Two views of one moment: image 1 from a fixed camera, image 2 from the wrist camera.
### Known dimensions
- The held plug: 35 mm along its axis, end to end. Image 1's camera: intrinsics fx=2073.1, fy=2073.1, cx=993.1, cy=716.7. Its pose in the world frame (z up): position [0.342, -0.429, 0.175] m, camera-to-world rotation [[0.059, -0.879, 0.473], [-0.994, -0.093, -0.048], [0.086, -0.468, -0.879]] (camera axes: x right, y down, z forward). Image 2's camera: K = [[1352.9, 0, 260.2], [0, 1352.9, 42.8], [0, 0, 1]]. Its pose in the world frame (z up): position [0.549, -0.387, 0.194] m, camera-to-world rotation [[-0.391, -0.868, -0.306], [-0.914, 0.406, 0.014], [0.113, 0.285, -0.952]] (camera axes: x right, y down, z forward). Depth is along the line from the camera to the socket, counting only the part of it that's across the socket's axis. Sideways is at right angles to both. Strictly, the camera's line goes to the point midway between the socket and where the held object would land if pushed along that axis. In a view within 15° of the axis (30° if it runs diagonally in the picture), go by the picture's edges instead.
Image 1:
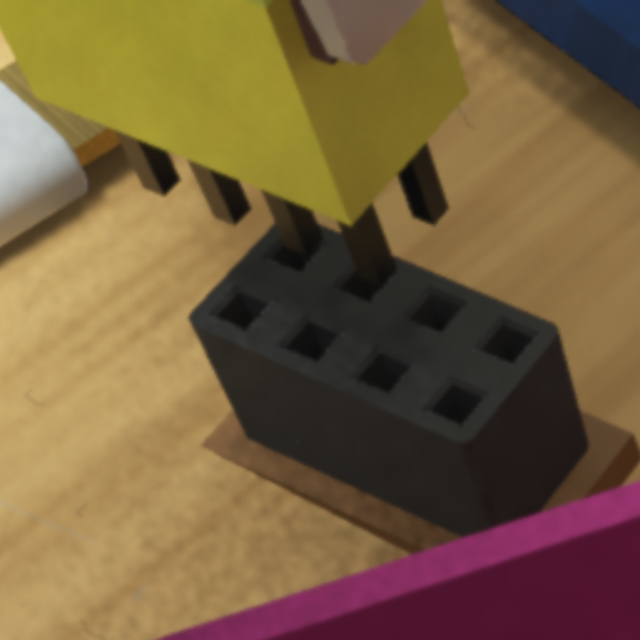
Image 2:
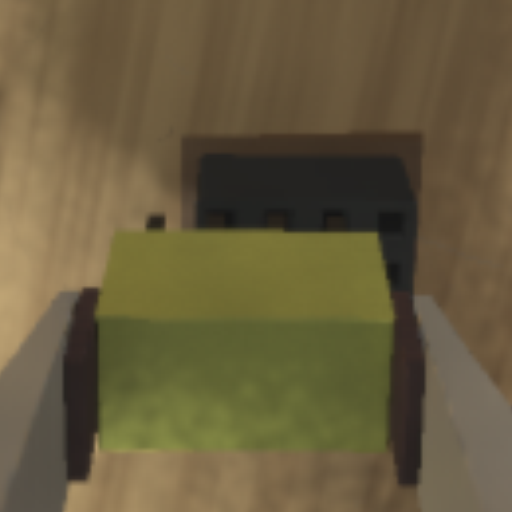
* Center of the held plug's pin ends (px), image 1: [295, 198]
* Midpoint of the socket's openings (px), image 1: [373, 323]
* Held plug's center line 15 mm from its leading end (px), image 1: [242, 69]
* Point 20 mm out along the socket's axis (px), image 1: [312, 163]
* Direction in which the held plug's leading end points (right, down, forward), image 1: [0.01, 0.51, 0.86]
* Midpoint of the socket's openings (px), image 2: [305, 249]
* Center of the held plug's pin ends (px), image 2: [245, 250]
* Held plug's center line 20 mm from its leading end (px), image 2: [245, 322]
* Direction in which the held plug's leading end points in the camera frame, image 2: [-0.01, -0.29, 0.96]
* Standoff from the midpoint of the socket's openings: 8.4 mm
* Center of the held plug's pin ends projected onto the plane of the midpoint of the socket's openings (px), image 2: [245, 224]
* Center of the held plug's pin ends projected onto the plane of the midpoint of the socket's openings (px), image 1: [321, 263]

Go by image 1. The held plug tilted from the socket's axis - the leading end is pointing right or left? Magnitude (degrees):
Right, 0.8°

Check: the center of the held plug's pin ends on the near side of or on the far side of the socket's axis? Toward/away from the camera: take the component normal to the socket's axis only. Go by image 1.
Far side

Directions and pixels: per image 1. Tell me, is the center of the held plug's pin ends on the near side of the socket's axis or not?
No

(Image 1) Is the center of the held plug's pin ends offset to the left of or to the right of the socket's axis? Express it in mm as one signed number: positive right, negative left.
-2.4

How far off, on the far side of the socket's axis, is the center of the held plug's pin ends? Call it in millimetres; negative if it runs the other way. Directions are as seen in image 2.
-4.5

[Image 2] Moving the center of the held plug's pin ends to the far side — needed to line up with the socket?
Yes
